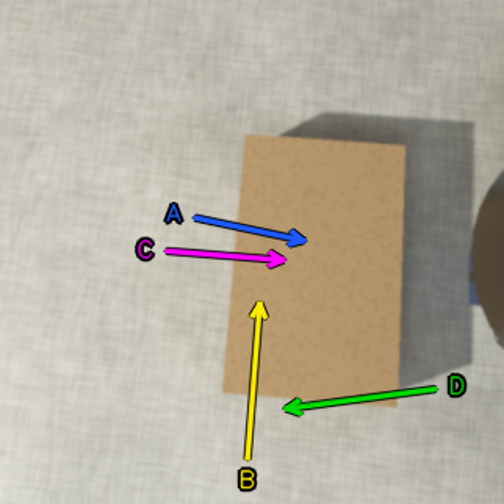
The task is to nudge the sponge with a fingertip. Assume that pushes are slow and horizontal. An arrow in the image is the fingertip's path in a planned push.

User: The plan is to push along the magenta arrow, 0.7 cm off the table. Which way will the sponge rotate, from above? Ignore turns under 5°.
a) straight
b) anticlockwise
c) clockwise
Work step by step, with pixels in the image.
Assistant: The push goes from [167, 251] to [282, 260].
In the image, it goes mostly right.
The center of mass is at [315, 266].
The push's line passes through the center of mass.
Pushing right, through the center of mass, slides it with almost no turn.
Answer: a
